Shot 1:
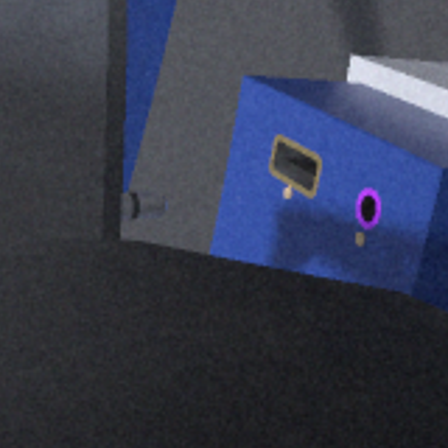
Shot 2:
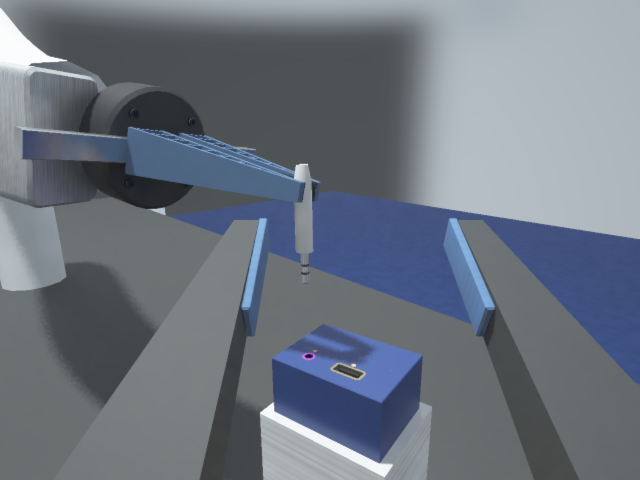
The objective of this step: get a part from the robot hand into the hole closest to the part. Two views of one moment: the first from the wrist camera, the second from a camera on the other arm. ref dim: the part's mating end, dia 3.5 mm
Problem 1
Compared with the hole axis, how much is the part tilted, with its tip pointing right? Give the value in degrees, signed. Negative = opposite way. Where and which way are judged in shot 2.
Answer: +1
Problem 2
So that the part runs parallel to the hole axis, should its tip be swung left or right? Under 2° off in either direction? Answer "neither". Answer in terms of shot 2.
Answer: neither
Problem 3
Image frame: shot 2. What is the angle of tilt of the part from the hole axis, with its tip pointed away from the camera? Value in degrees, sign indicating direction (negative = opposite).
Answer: -3
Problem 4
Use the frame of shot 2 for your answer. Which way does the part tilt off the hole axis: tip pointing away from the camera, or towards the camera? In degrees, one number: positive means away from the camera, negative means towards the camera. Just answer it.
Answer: -3
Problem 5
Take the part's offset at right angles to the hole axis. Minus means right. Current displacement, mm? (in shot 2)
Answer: 1.0 mm
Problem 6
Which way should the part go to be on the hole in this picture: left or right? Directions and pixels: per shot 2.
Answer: right
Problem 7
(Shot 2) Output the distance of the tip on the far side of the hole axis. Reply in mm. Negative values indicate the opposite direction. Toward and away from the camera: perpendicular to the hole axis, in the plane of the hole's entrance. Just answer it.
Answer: -0.4
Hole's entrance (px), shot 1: [368, 208]
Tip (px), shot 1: [162, 204]
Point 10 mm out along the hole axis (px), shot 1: [316, 209]
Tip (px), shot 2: [305, 283]
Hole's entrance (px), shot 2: [308, 356]
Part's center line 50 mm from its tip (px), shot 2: [302, 165]
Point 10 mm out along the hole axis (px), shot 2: [308, 336]
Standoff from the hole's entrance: 35.8 mm
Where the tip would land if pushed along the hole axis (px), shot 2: [306, 356]
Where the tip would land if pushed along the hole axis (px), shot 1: [372, 203]
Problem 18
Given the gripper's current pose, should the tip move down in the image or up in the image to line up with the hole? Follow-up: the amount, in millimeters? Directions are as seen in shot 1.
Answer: Down, 0.7 mm
